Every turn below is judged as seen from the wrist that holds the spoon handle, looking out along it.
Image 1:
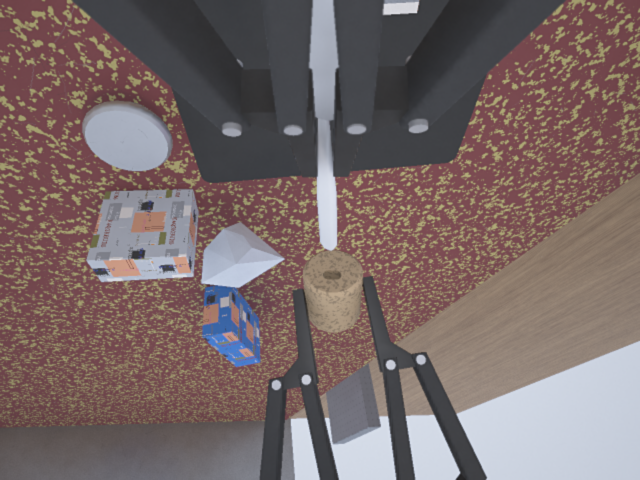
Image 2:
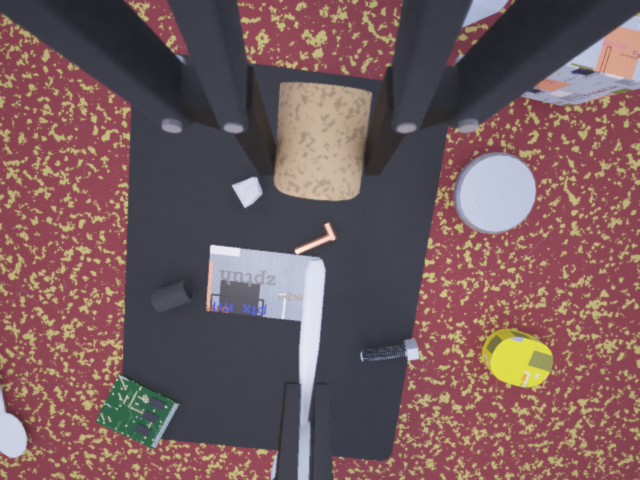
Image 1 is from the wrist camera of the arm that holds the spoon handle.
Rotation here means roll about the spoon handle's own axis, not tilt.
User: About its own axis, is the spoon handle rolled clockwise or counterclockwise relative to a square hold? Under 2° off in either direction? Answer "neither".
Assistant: clockwise
